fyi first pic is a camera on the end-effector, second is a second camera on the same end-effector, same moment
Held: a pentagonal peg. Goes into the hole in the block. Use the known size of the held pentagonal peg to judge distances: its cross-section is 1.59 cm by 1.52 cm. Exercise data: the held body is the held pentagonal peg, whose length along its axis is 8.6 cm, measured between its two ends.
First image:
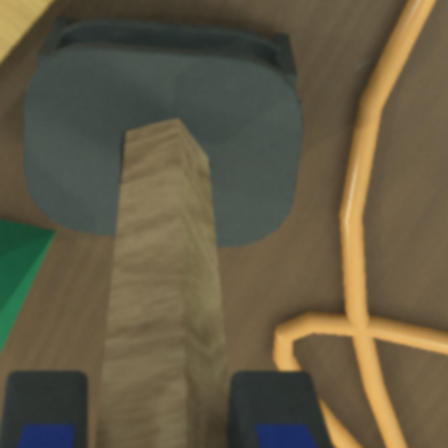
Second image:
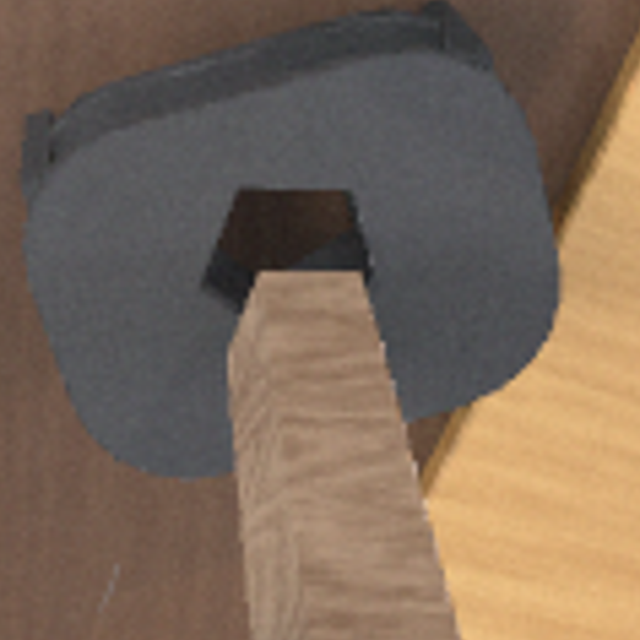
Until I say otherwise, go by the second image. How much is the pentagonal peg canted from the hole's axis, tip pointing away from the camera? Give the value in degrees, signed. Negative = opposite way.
-1

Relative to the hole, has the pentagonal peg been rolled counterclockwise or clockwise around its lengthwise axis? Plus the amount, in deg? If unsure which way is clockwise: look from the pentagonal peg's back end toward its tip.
counterclockwise, 2 deg

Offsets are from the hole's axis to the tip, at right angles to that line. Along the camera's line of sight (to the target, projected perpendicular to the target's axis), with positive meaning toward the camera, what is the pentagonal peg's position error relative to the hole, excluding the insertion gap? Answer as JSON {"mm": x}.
{"mm": -4.8}

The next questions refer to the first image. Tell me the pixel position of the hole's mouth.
(161, 160)

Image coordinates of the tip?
(162, 154)

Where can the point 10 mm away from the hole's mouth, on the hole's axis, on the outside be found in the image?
(157, 187)

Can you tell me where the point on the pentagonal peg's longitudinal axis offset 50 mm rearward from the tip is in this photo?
(160, 332)

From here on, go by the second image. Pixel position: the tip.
(306, 329)

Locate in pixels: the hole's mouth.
(290, 261)

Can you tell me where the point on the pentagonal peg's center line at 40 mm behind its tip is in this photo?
(350, 565)

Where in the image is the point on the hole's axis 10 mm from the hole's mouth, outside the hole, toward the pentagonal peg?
(303, 303)

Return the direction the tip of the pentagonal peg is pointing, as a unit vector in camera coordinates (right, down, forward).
[-0.08, -0.35, 0.93]

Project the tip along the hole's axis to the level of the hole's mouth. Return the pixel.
(298, 303)

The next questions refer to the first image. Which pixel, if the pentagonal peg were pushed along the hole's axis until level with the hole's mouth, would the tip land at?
(164, 139)
